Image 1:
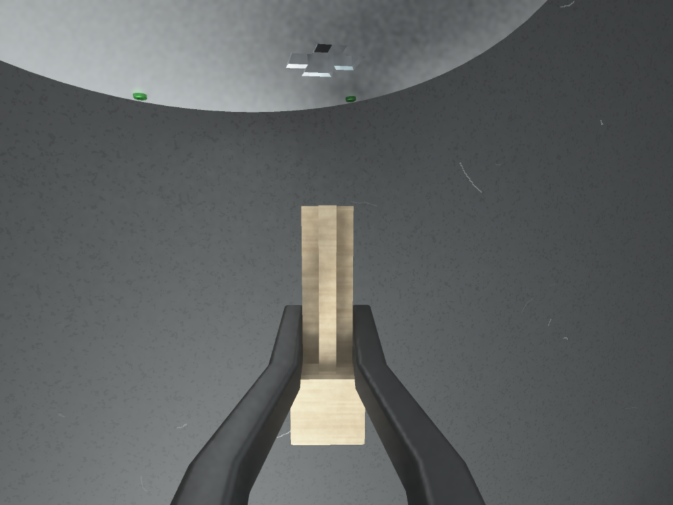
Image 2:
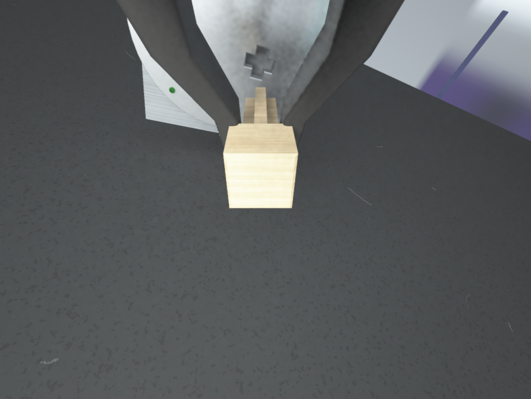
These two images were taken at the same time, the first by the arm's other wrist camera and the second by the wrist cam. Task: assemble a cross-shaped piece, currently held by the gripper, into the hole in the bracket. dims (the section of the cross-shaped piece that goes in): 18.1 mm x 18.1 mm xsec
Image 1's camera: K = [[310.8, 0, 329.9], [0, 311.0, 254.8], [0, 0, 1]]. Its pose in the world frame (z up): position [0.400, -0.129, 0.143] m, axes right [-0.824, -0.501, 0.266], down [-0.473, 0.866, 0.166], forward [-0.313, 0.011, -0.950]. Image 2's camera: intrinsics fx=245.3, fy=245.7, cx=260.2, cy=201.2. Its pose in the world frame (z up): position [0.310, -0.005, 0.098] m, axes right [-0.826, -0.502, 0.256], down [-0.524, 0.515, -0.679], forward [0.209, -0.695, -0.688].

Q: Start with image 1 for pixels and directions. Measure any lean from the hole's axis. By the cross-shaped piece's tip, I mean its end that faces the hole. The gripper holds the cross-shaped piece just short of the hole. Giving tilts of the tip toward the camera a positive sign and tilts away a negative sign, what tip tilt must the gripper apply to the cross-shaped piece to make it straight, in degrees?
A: +5°
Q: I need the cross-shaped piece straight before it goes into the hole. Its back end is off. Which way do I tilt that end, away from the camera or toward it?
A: Away from the camera.
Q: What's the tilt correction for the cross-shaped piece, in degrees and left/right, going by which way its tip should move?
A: 4° left
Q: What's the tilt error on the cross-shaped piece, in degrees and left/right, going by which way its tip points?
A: 4° right
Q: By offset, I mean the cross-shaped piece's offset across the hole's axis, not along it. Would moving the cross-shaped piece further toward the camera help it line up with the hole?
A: Yes
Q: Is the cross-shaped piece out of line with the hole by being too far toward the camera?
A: No
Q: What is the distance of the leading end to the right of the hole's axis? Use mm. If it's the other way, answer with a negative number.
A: -2.2
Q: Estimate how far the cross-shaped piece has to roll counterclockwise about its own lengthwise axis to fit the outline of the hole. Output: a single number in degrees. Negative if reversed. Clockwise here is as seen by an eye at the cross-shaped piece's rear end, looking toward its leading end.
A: -15
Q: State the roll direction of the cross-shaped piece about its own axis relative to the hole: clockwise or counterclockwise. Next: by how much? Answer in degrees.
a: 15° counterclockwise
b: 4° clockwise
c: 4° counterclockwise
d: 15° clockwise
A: a
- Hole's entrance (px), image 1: [324, 62]
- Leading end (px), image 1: [327, 206]
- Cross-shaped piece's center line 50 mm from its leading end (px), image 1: [327, 341]
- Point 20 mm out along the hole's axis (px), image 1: [329, 132]
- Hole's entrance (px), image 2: [259, 63]
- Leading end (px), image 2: [260, 102]
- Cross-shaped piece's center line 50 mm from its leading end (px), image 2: [260, 141]
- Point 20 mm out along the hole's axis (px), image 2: [261, 73]
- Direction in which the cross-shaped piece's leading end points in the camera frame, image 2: [0.00, -0.67, 0.74]
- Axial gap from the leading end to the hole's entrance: 43.4 mm
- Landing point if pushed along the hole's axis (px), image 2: [256, 76]
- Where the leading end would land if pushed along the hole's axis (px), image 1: [318, 73]
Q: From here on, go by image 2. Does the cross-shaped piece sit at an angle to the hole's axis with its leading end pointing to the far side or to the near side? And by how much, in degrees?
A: Far side, 5°
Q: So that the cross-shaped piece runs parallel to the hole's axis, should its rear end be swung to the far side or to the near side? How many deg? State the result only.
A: Far side, 5°
